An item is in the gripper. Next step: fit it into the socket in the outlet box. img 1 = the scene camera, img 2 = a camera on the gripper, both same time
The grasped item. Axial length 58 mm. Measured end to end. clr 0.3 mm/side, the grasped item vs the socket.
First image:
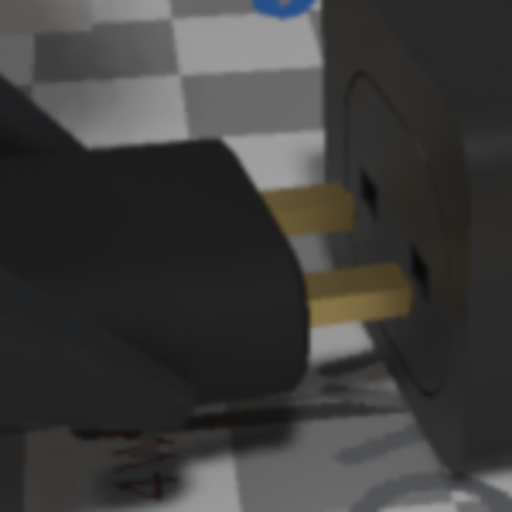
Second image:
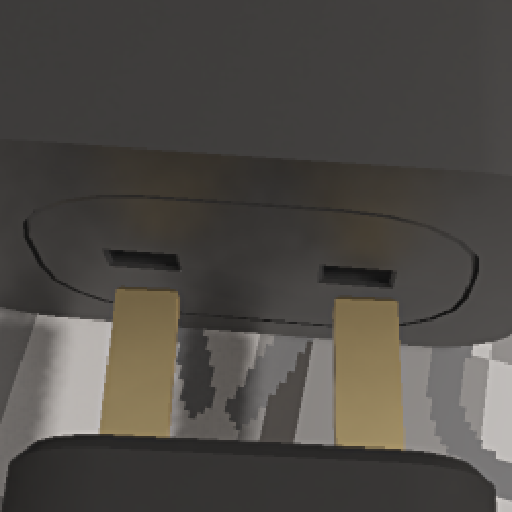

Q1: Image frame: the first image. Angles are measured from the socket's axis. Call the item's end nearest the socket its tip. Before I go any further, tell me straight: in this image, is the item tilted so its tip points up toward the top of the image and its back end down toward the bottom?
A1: No
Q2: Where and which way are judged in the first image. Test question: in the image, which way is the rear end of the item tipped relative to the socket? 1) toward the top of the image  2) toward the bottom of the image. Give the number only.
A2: 1
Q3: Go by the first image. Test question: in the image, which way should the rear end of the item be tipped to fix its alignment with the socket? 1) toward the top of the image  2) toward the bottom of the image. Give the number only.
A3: 2
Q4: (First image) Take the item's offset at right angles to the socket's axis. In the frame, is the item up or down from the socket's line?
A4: It's down from the line in the frame.
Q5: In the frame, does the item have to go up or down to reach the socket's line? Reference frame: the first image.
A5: It has to go up in the frame.
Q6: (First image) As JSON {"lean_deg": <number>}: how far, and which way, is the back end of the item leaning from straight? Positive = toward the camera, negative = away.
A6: {"lean_deg": 4}
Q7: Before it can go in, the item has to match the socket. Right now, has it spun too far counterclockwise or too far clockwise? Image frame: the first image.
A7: clockwise
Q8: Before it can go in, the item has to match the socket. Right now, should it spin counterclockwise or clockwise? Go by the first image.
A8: counterclockwise
